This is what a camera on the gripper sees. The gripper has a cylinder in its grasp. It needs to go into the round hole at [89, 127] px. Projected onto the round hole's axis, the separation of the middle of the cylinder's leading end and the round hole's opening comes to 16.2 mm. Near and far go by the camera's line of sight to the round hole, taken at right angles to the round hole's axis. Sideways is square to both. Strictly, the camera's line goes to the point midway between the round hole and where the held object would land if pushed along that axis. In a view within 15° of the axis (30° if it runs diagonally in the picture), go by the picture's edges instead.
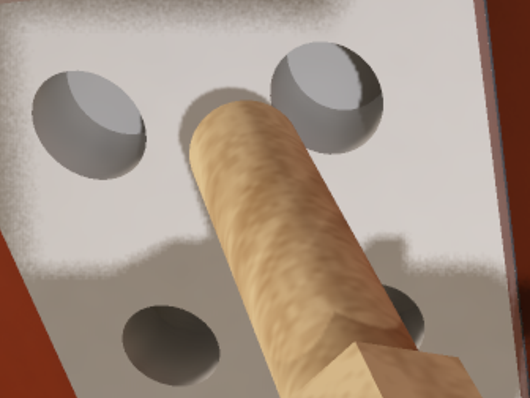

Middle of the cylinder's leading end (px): [246, 155]
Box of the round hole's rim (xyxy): [31, 70, 146, 179]
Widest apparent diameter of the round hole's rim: 125 px
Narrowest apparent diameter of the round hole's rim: 97 px
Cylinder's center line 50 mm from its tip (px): [344, 362]
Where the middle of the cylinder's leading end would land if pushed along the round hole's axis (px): [264, 109]
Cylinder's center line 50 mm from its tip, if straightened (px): [163, 357]

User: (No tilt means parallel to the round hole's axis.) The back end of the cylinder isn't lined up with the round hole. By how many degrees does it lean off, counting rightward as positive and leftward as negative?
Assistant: +19°

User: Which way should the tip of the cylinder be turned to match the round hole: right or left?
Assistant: Right

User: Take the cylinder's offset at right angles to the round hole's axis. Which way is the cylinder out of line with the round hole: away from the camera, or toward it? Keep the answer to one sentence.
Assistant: It is out of line toward the camera.

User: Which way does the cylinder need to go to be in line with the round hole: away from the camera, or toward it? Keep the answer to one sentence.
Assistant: It needs to go away from the camera.
